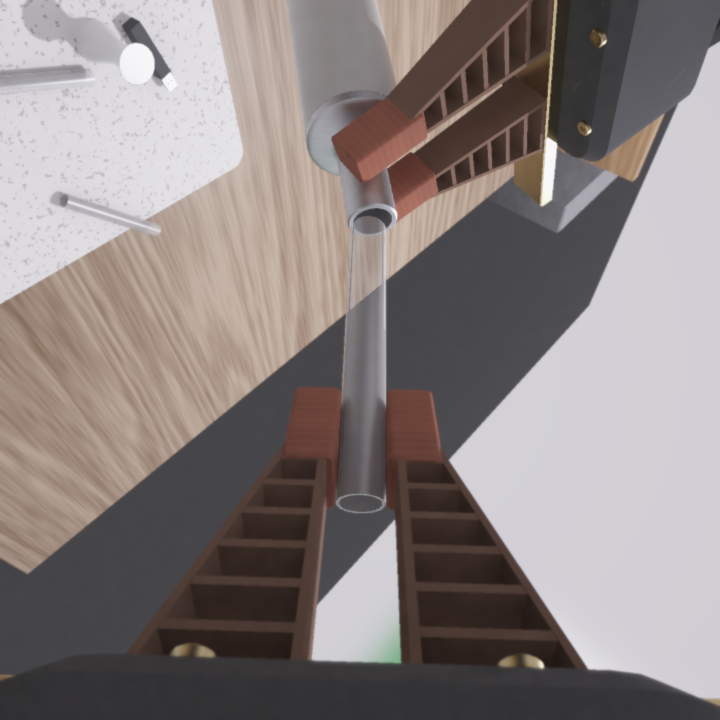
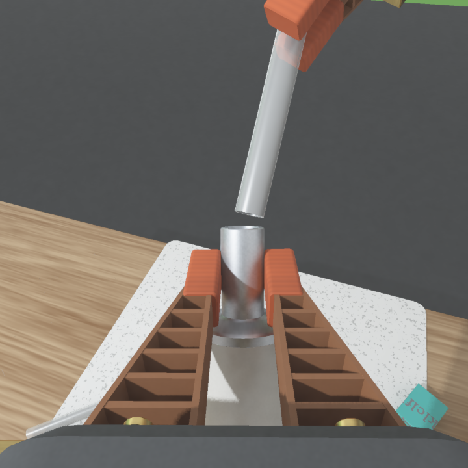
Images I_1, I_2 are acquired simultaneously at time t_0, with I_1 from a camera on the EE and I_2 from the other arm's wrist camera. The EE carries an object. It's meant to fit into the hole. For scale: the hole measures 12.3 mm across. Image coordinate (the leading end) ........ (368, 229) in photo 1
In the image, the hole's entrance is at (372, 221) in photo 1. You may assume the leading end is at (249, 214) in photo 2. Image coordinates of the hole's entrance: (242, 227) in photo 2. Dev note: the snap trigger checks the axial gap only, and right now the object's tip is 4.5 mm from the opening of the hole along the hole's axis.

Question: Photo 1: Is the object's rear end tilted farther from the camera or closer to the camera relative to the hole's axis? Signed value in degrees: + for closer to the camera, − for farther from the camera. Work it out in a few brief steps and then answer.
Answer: If it were straight, the object would be seen about 53° from end-on
It's seen about 41° from end-on
Its rear end leans 53 - 41 = 12° closer to the camera, so its leading end points farther from the camera
Final answer: 12
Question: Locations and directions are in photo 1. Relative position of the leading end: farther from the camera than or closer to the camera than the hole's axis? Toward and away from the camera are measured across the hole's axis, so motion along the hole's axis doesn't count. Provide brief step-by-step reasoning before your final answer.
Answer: Photo 1: leading end at (368, 229), hole at (372, 221)
Photo 2: leading end at (249, 214), hole at (242, 227)
Let g be the gap along the axis, d the offset away from photo 1's camera, and s the offset to the right in photo 1
s ≈ -1.8 mm
In photo 1 it looks 2.2 mm out along the axis: 0.79 g + 0.61 d = 2.2
In photo 2 it looks 2.5 mm across the axis (right is positive): -0.99 d - 0.11 s = 2.5
Solving: g = 4.6 mm, d = -2.3 mm
Final answer: Closer
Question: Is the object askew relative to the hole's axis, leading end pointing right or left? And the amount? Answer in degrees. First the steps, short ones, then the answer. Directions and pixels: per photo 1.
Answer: Leading end at (368, 229)
50 mm back along its center line: (364, 364)
If it were straight, that would be at (396, 381)
The difference has a component of 27.1 px left
At about 3.88 px/mm, that's 27.1 / 3.88 = 7.0 mm
Its rear end leans asin(7.0 / 50) = 8° that way, so its leading end points right
Final answer: Right, 8°
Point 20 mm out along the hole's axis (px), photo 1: (383, 275)
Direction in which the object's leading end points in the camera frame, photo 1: [0.03, -0.81, 0.59]
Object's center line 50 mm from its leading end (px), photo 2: (280, 78)
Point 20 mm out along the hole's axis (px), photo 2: (242, 170)
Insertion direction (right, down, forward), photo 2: [0.01, 1.00, 0.09]
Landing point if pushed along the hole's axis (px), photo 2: (249, 226)
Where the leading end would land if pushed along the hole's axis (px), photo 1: (366, 218)
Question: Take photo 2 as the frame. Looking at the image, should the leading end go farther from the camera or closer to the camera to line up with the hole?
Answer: Closer
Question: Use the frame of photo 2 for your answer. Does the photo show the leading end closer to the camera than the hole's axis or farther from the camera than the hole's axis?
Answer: Farther
